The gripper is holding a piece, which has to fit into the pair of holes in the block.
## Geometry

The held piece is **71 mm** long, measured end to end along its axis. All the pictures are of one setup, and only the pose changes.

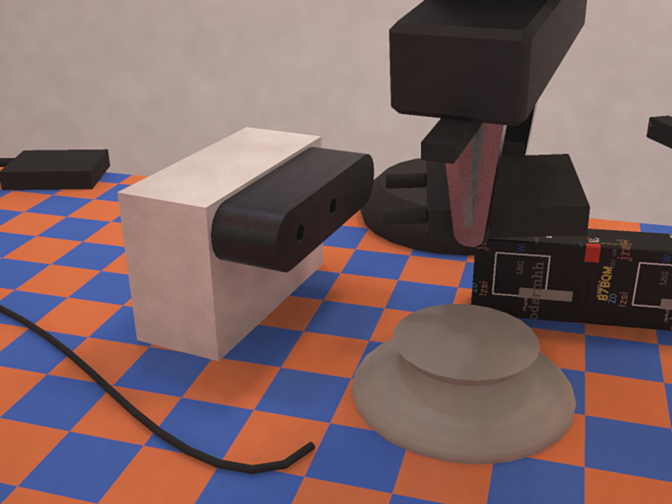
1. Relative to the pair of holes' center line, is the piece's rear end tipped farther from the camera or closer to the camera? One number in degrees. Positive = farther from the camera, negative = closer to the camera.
16

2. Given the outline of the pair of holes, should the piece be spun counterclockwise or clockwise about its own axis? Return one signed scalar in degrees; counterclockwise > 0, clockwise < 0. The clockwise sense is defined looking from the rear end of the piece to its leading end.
-7

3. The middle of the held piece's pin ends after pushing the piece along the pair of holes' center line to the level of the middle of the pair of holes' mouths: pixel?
(330, 189)

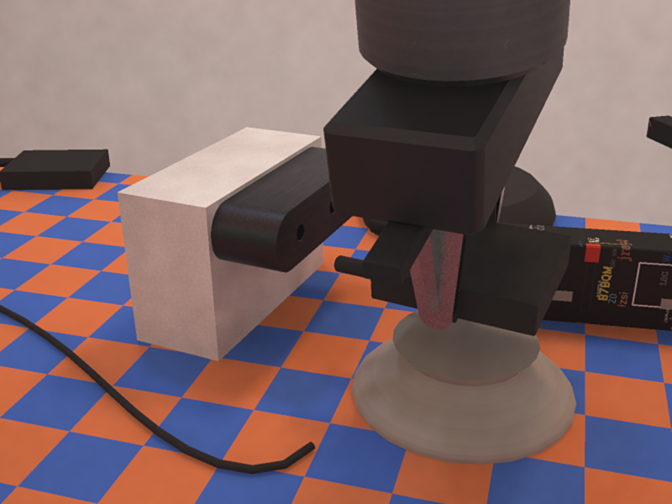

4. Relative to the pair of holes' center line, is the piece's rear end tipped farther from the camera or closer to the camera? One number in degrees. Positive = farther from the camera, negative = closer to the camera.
-3

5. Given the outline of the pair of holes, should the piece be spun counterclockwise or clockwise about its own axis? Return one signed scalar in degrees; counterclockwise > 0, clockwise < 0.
-8

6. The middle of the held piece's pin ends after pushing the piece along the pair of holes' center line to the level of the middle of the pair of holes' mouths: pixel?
(303, 233)

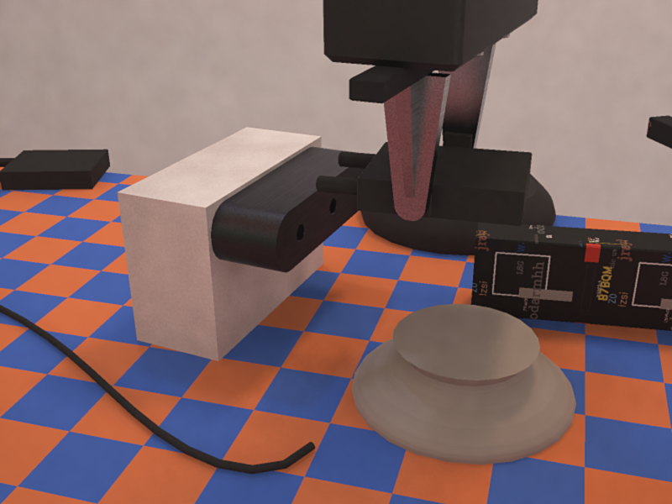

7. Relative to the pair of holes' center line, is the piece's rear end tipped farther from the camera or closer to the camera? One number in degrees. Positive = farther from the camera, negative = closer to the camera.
8

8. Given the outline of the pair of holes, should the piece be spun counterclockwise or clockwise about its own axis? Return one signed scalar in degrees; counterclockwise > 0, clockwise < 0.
0

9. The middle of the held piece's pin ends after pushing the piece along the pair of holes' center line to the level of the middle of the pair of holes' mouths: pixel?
(316, 168)
